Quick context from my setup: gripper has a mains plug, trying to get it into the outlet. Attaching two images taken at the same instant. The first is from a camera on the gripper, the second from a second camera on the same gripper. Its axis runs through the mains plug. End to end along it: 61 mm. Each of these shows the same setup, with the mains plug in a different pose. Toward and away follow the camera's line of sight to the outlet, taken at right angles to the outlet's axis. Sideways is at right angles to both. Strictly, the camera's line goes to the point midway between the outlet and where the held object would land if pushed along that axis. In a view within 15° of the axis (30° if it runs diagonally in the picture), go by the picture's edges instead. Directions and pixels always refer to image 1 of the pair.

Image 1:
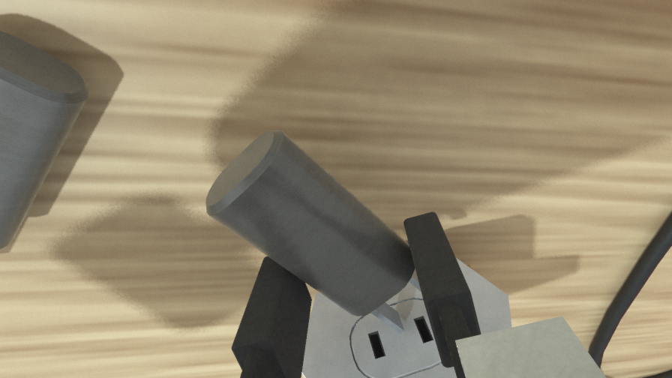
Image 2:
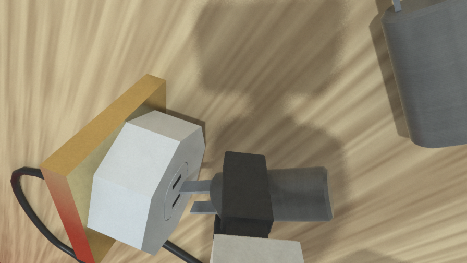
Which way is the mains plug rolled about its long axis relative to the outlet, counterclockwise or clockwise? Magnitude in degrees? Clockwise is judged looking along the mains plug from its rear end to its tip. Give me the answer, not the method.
1.0° clockwise

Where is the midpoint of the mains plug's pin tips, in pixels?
[418, 310]

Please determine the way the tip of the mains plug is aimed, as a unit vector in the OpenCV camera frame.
[0.67, 0.58, 0.47]

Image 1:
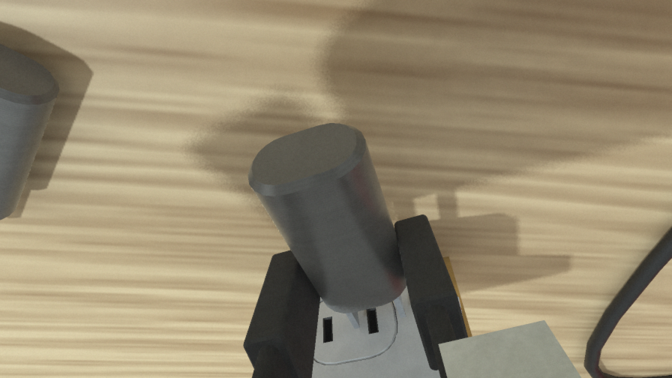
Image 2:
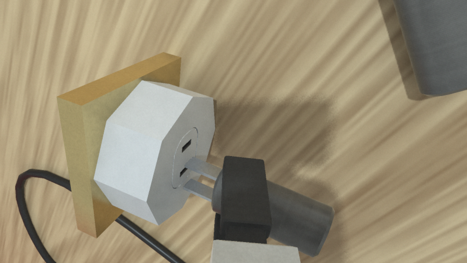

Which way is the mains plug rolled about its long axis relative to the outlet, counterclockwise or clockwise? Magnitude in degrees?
2.6° counterclockwise

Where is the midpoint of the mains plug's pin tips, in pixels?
[378, 312]

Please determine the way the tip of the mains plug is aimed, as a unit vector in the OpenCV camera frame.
[0.29, 0.66, 0.70]
